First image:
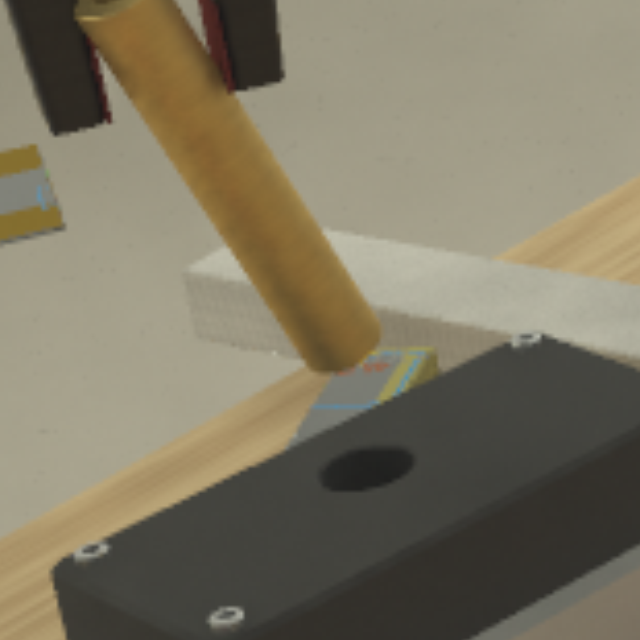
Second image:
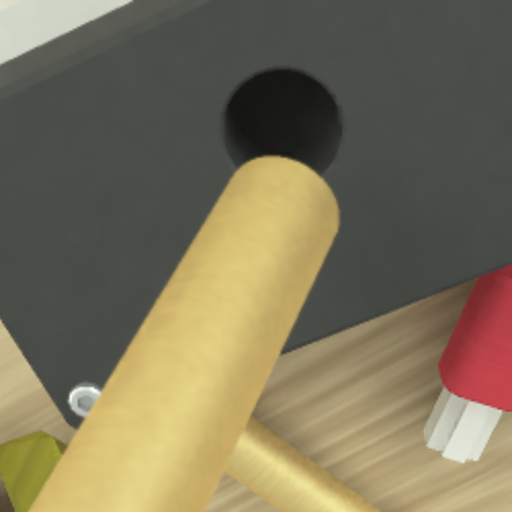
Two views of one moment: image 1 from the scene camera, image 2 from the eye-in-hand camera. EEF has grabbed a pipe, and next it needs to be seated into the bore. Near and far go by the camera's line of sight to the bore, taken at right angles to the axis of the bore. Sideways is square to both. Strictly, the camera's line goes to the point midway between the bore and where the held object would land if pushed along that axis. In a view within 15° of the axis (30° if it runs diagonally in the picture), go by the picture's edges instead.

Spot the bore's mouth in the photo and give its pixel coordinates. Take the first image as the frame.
[366, 467]

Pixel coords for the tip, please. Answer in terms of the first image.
[343, 343]

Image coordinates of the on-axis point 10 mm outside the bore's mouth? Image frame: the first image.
[356, 413]

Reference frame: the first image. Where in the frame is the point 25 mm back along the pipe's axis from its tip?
[275, 239]

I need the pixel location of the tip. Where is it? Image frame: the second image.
[282, 209]

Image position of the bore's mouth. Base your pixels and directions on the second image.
[282, 132]

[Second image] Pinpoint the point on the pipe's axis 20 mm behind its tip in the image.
[222, 321]

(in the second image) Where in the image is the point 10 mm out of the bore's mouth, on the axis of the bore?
[282, 157]

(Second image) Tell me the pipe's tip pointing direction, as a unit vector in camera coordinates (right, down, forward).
[0.29, -0.72, 0.64]

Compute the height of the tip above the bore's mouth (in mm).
23

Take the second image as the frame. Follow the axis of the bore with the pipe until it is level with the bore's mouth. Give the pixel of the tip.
[282, 143]

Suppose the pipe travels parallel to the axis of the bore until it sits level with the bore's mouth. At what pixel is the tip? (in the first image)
[368, 470]

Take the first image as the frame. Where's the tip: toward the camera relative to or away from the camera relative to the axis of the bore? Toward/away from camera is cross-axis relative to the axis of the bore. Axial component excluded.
toward

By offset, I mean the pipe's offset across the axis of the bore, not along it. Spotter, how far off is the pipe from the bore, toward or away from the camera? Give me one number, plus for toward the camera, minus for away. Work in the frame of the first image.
+1 mm

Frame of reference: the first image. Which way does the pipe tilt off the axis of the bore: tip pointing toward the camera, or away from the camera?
away

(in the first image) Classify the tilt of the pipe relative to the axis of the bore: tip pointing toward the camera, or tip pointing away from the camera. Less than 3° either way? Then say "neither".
away

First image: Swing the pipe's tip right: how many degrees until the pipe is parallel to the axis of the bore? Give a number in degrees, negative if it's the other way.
-16

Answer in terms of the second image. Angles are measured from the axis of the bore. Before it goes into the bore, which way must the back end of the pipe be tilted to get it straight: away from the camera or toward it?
The back end must be tilted 14° toward the camera.

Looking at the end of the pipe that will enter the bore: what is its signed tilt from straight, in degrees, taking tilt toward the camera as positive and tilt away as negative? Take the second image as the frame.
14°
